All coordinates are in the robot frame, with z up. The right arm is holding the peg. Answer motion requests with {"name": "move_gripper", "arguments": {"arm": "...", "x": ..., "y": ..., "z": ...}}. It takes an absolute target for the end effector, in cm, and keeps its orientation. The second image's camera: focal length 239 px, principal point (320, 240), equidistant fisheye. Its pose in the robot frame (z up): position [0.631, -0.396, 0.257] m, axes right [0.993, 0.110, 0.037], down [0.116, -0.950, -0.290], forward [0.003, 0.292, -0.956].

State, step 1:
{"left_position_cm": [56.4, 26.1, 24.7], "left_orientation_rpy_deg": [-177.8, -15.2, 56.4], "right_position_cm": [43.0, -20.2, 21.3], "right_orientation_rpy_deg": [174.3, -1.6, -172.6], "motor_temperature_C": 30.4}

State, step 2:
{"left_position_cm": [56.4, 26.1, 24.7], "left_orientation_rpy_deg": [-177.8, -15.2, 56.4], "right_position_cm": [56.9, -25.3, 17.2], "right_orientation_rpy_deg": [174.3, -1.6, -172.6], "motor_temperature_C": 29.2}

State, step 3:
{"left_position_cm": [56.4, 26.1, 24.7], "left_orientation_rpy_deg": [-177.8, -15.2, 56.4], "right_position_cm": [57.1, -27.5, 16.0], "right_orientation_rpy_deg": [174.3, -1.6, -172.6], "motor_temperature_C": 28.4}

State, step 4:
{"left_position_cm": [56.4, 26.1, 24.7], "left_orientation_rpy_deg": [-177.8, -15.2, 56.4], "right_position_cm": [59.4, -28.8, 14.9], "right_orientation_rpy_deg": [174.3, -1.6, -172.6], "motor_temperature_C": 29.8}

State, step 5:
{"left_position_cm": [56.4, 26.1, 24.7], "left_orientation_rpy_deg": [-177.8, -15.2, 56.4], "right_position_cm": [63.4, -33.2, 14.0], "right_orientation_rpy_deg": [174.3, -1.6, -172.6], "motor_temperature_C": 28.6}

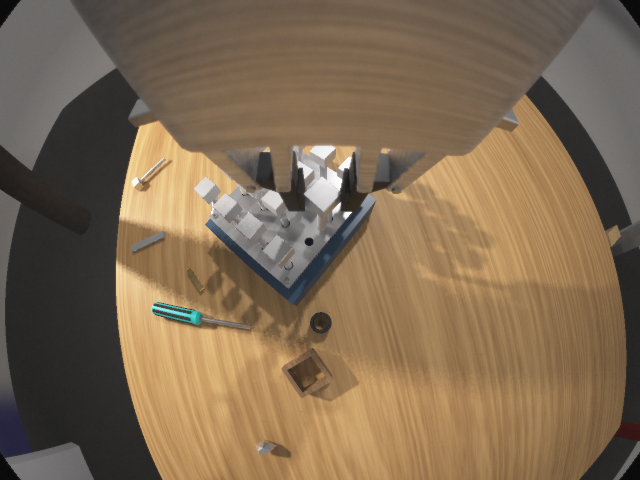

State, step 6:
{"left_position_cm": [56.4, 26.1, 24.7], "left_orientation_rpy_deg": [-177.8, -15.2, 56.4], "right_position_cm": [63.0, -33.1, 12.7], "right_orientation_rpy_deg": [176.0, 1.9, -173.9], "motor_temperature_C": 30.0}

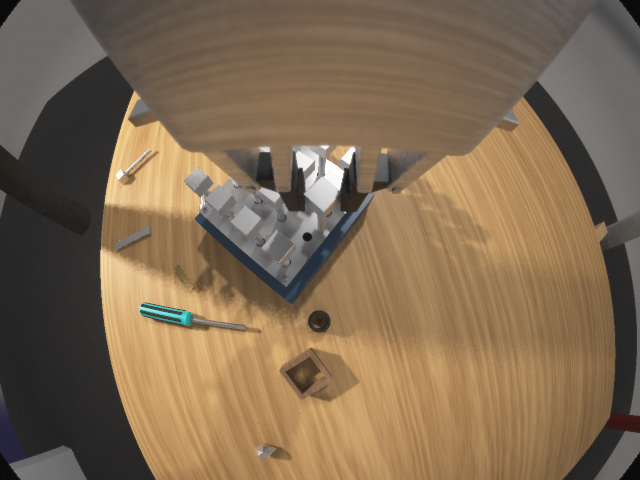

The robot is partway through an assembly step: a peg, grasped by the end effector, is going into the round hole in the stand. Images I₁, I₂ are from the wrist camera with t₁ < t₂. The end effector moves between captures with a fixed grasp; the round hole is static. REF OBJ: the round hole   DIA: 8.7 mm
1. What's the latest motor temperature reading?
30.0 C
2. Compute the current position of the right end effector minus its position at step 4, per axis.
[3.6, -4.3, -2.2]
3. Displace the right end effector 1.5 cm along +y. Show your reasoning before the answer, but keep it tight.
Now at [63.0, -33.1, 12.7]
Move by [0.0, 1.5, 0.0]
x: 63.0 + 0.0 = 63.0
y: -33.1 + 1.5 = -31.6
z: 12.7 + 0.0 = 12.7
Answer: {"name": "move_gripper", "arguments": {"arm": "right", "x": 63.0, "y": -31.6, "z": 12.7}}
